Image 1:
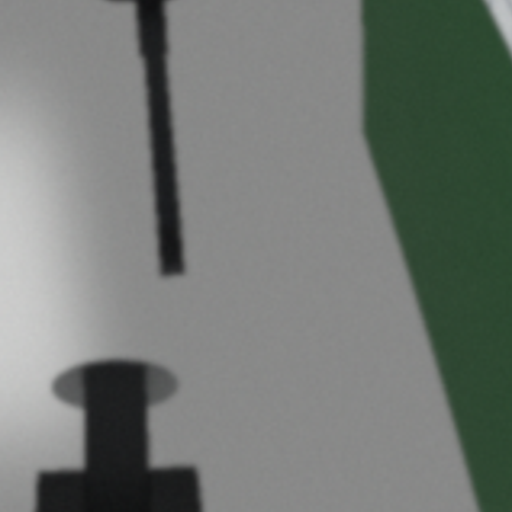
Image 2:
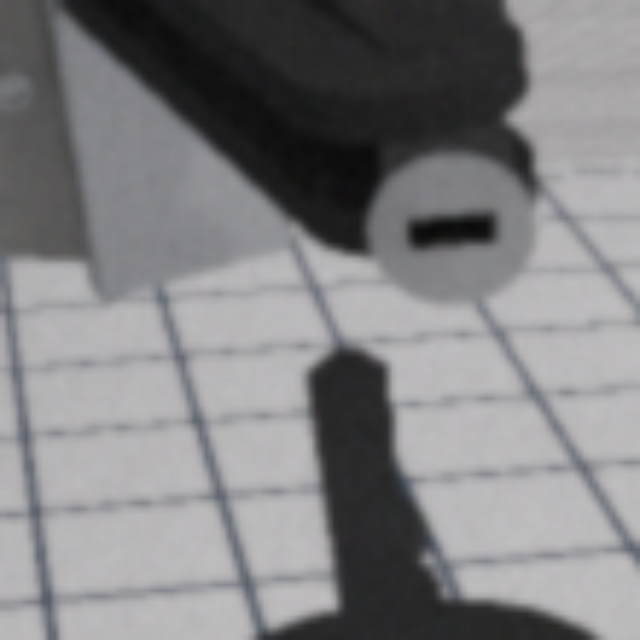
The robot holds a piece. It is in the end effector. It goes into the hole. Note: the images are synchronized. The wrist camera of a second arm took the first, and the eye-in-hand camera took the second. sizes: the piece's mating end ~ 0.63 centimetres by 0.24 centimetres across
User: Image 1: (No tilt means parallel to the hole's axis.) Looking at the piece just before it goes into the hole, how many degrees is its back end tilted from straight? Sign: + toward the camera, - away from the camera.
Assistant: -5°
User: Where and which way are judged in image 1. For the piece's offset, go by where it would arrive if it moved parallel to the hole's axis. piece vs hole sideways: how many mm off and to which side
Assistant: 5.9 mm, right
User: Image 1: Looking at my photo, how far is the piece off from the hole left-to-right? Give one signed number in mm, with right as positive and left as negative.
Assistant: +5.9 mm
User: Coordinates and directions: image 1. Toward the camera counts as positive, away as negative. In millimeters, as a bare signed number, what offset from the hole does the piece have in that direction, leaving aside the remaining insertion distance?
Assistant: 8.1
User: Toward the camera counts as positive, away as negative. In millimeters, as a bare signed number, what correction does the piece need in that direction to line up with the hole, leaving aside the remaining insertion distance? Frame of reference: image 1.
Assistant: -8.1
